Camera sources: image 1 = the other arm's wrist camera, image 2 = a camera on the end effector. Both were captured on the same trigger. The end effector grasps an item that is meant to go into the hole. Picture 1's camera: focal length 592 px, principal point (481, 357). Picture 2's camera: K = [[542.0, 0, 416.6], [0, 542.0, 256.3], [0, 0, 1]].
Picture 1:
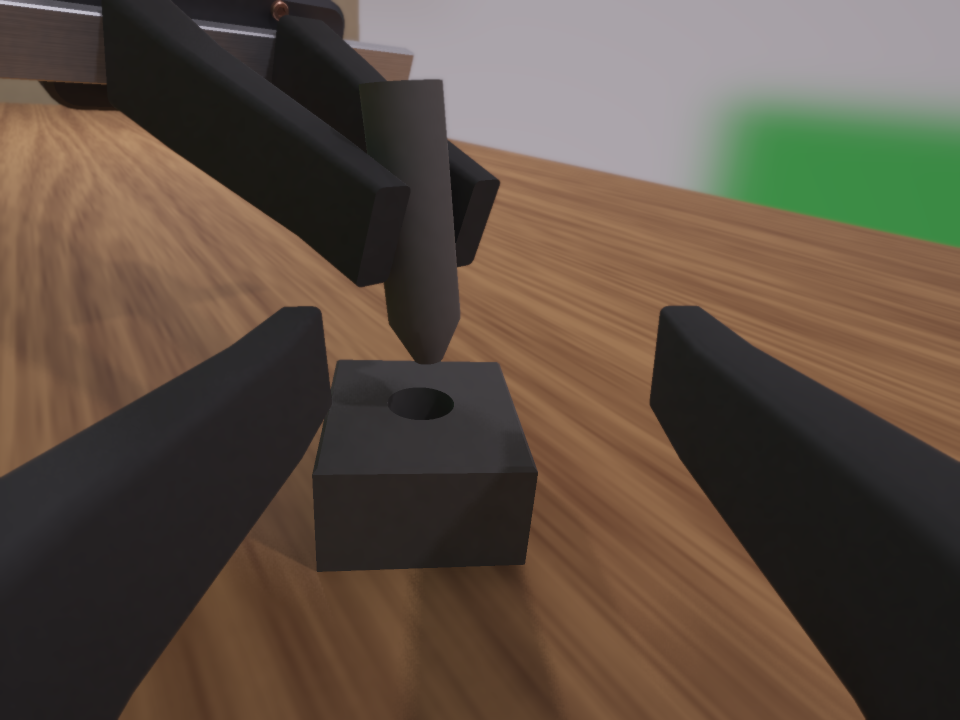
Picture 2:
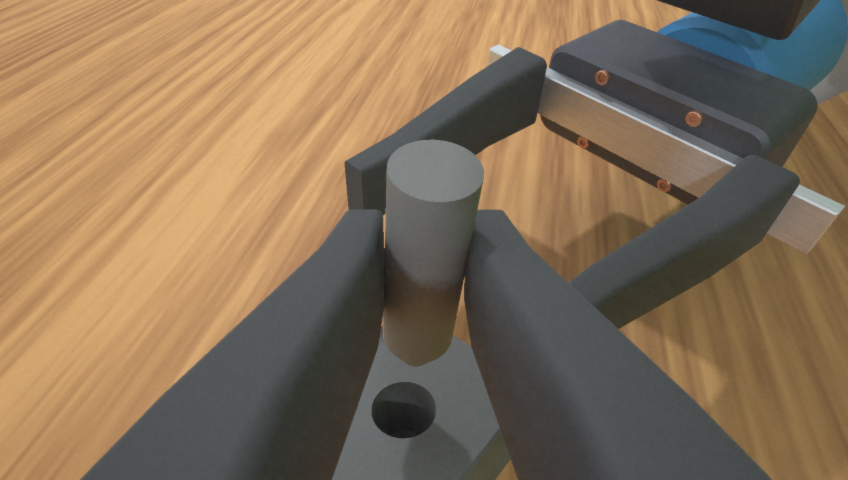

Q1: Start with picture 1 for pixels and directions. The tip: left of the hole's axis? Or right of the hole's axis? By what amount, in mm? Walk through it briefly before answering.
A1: Tip at (428, 358), hole at (420, 402)
Gap along the axis ≈ 14.9 mm
Pushed straight in, it lands at (426, 415)
Its miss has a component of 5.8 px right
Scale that way ≈ 4.12 px/mm
Offset = 5.8 / 4.12 = 1.4 mm
So: right, 1.4 mm

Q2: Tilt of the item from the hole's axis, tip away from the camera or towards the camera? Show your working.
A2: If it were straight, the item would be seen about 65° from end-on
It's seen about 67° from end-on
Its rear end leans 67 - 65 = 2° away from the camera, so its tip points towards the camera
So: towards

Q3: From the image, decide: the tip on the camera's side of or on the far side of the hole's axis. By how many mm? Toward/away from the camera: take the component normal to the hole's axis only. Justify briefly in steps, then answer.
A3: Picture 1: tip at (428, 358), hole at (420, 402)
Picture 2: tip at (415, 355), hole at (403, 408)
Let g be the gap along the axis, d the offset away from picture 1's camera, and s the offset to the right in picture 1
s ≈ 1.4 mm
In picture 1 it looks 10.1 mm out along the axis: 0.87 g + 0.49 d = 10.1
In picture 2 it looks 12.4 mm out along the axis: 0.55 g - 0.58 d + 0.61 s = 12.4
Solving: g = 14.9 mm, d = -5.8 mm
So: camera's side, 5.8 mm

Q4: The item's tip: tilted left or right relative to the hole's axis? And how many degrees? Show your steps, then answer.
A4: Tip at (428, 358)
50 mm back along its center line: (405, 124)
If it were straight, that would be at (439, 125)
The difference has a component of 34.6 px left
At about 5.17 px/mm, that's 34.6 / 5.17 = 6.7 mm
Its rear end leans asin(6.7 / 50) = 8° that way, so its tip points right
So: right, 8°
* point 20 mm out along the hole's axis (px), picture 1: (424, 328)
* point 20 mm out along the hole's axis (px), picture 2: (401, 359)
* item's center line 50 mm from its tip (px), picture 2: (431, 202)
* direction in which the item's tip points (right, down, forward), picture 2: [-0.06, 0.67, 0.74]
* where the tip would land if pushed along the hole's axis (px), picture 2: (415, 391)
